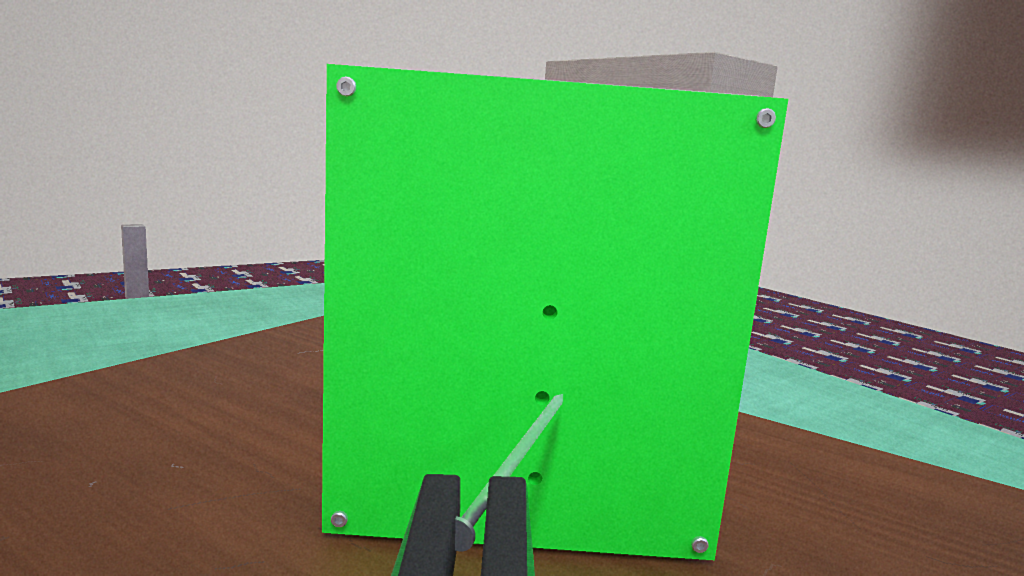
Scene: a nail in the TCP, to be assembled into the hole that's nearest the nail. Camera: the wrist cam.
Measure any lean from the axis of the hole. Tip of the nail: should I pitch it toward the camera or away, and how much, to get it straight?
Toward, 3°

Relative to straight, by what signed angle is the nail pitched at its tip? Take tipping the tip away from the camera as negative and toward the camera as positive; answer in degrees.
-3°

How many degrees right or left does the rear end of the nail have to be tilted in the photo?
19° right.

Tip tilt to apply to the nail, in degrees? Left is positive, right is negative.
+19°

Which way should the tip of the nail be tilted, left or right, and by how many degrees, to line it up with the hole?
Left, 19 degrees

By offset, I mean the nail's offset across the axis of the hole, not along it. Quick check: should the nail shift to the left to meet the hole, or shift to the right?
It should shift to the left.

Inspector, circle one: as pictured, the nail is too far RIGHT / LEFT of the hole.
Right

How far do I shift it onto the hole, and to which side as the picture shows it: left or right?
6 mm to the left

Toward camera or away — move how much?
2 mm away from the camera.

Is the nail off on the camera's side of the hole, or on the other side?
the camera's side

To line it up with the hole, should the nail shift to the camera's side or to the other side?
the other side
